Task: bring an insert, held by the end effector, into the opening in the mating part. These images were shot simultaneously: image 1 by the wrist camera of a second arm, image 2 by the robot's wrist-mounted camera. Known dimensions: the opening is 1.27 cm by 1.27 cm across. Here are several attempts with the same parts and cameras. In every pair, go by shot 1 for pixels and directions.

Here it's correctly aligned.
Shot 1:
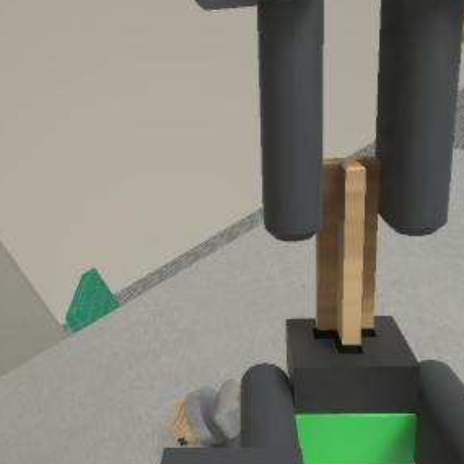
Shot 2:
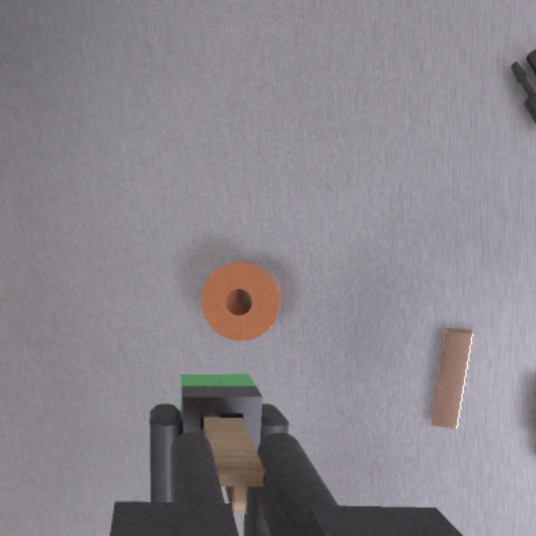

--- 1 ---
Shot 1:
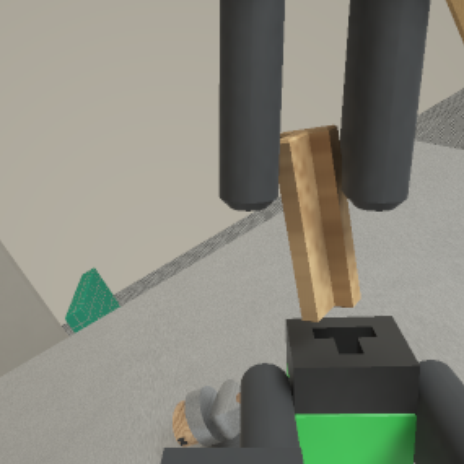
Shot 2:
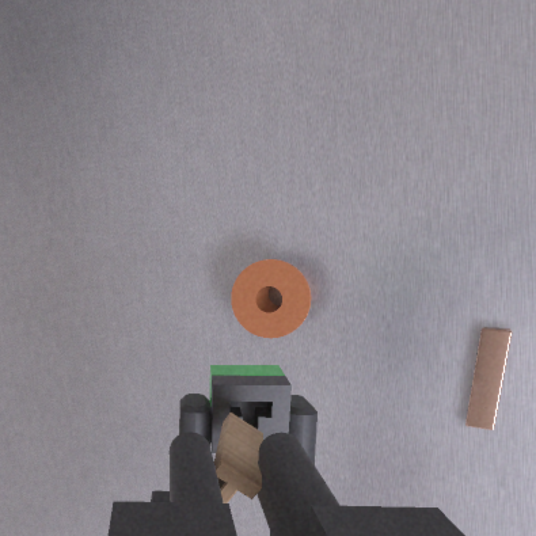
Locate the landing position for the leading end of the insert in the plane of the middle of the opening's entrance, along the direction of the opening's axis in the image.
(322, 345)

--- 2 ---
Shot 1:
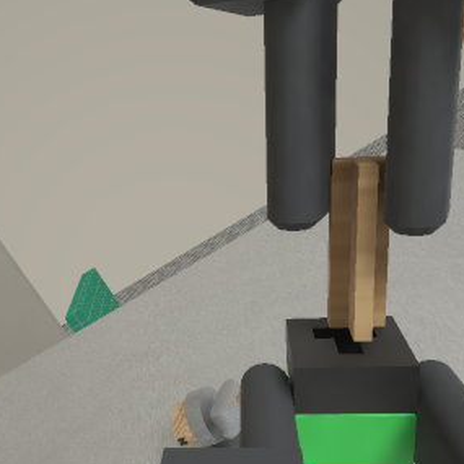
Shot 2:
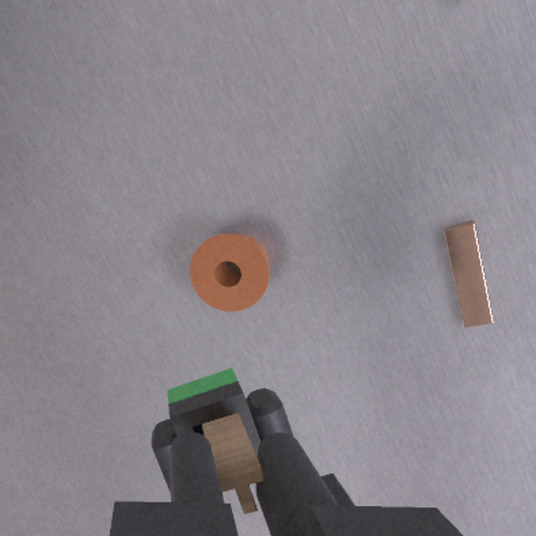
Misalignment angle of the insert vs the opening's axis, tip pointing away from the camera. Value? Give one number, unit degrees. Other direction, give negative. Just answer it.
-3
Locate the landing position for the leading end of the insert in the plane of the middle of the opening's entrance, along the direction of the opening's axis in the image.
(358, 337)

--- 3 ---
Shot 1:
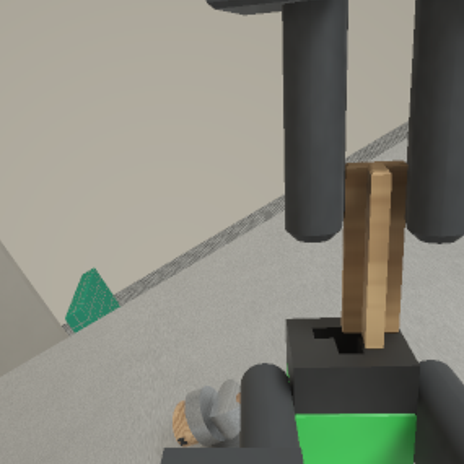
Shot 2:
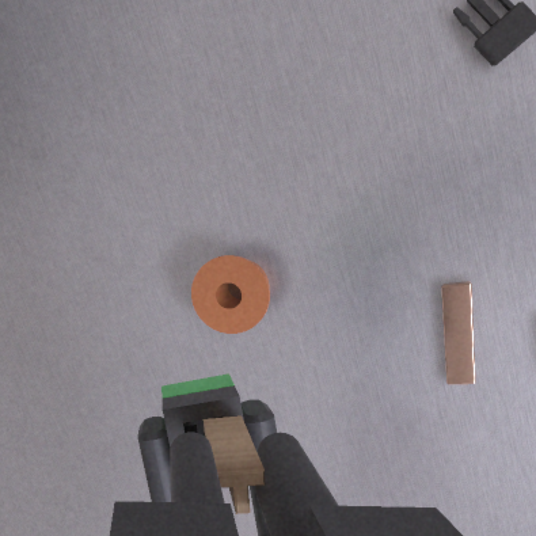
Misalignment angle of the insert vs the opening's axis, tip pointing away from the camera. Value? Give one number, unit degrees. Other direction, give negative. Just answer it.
0
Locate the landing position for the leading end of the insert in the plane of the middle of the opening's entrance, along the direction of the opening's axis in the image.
(371, 338)

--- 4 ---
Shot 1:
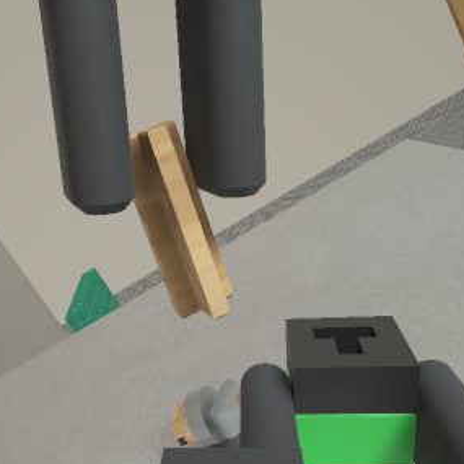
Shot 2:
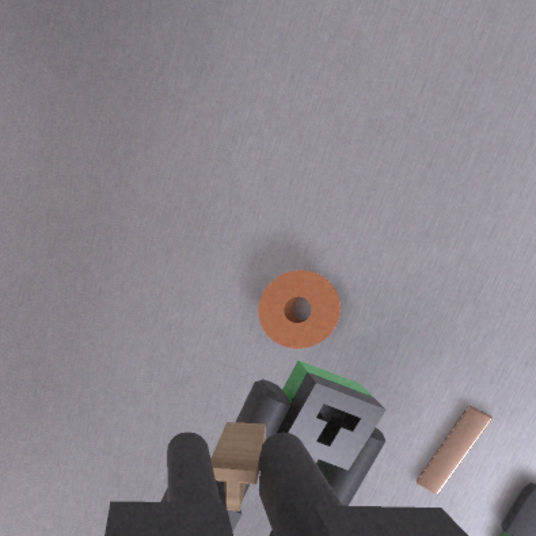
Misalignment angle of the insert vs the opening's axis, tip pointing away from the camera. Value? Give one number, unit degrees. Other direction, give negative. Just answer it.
0
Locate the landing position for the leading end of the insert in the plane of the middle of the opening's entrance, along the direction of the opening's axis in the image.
(215, 365)
